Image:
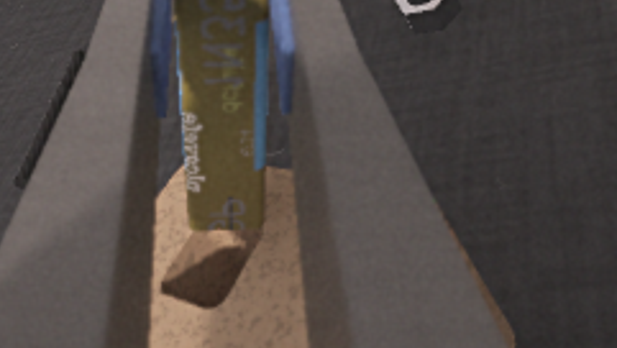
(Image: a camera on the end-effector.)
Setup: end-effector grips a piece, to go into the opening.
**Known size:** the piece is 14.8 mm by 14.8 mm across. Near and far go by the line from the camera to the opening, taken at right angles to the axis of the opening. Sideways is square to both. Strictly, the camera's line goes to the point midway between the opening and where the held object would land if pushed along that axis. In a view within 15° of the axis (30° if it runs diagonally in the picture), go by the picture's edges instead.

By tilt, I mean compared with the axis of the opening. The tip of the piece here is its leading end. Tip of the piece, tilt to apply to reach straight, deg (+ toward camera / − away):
23°
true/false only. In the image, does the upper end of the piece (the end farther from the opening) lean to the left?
false
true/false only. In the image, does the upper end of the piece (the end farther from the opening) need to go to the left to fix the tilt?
true
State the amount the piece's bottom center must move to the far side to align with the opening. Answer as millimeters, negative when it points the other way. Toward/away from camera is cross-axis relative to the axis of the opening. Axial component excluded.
-4.4
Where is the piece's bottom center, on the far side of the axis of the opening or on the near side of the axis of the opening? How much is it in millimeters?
4.4 mm to the far side
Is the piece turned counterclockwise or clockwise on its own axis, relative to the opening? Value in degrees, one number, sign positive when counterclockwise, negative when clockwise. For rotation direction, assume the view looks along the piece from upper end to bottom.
36
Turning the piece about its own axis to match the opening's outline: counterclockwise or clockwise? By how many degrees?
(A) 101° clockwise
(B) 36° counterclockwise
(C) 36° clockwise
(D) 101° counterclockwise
C
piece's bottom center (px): (225, 197)
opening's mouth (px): (209, 256)
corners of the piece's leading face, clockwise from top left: (189, 167), (260, 164), (265, 228), (188, 232)
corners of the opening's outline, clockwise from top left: (203, 210), (266, 225), (216, 310), (153, 288)
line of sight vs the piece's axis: 36°
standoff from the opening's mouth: 4.5 mm
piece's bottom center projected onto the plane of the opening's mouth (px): (236, 211)
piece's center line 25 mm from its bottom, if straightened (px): (160, 110)
